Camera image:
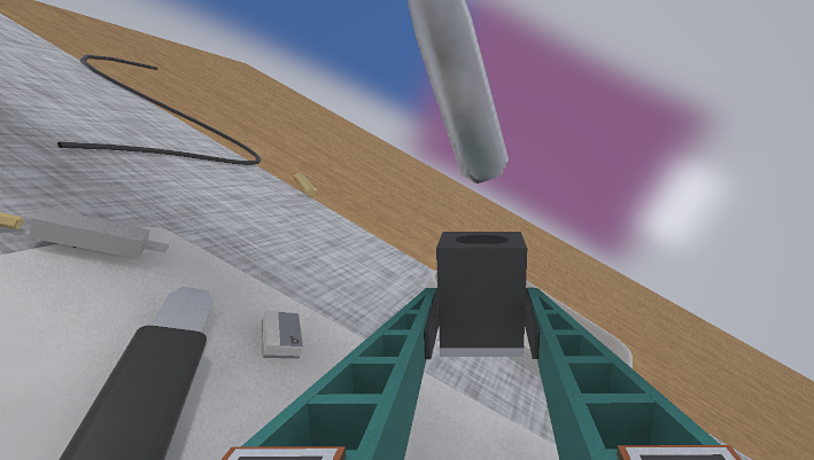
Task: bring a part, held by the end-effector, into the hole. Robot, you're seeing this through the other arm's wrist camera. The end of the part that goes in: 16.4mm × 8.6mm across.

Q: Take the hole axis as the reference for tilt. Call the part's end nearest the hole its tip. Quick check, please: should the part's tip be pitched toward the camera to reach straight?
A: Yes
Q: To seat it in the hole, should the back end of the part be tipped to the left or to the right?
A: right
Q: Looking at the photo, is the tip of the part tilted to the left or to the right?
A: To the right.
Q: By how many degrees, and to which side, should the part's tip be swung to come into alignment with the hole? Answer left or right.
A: 16 degrees, left
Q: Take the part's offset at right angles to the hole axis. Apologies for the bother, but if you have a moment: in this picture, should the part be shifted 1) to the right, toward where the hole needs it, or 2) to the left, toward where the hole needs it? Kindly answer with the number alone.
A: 2
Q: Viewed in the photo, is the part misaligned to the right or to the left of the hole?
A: Right
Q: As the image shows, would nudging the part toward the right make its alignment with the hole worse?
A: Yes
